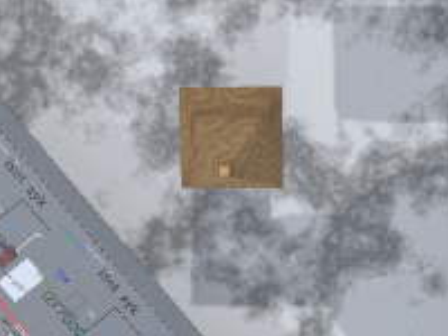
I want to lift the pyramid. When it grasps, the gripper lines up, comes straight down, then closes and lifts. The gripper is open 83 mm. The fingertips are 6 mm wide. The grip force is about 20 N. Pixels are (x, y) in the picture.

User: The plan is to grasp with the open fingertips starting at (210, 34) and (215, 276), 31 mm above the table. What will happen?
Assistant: It's held firmly, and lifts cleanly.
